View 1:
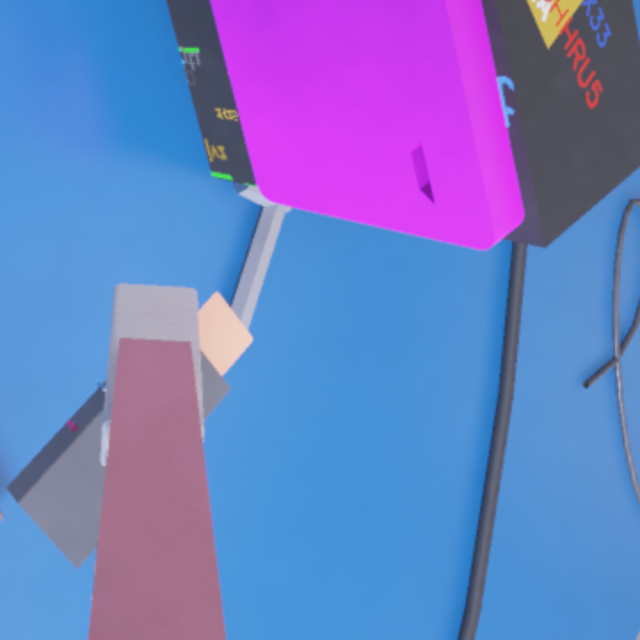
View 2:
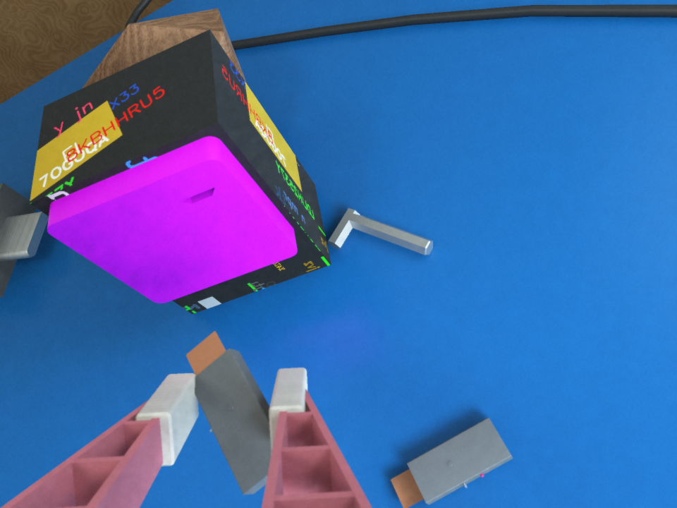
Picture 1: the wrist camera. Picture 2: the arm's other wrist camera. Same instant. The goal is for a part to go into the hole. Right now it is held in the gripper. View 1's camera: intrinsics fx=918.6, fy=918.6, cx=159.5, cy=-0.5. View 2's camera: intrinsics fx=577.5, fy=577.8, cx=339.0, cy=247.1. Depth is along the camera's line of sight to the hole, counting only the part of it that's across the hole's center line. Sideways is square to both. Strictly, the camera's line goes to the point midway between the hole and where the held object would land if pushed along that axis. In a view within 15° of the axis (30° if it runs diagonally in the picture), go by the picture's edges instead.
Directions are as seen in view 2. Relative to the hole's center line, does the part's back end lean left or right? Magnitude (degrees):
Right, 20 degrees
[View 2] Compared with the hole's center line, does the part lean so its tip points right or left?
Left
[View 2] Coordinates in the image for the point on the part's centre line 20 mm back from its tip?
[235, 407]
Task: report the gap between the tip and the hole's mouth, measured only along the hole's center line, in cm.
5.15 cm
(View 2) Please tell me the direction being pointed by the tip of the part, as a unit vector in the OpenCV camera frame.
[-0.52, -0.70, 0.49]
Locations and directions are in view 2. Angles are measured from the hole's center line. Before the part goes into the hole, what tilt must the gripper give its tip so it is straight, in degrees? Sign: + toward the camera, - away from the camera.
+5°
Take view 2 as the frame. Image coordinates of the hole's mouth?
[199, 197]
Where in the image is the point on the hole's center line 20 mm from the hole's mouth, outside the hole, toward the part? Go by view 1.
[351, 218]
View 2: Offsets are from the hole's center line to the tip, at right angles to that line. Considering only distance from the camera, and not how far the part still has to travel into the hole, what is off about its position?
It is too close to the camera
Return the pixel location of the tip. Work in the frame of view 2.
[202, 343]
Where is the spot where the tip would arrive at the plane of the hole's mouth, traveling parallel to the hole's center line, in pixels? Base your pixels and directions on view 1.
[435, 174]
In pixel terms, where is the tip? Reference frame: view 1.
[232, 313]
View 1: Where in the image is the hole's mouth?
[421, 171]
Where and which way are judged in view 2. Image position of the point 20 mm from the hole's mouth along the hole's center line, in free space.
[202, 249]
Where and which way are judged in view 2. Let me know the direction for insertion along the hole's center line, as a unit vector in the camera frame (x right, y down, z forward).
[-0.18, -0.82, 0.55]
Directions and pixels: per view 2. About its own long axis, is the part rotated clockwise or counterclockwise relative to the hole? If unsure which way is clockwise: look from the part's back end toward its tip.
Counterclockwise
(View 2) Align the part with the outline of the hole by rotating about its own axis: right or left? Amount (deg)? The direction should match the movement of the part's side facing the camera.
Right, 5 degrees
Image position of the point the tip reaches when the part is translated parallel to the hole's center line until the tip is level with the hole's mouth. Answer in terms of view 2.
[194, 191]
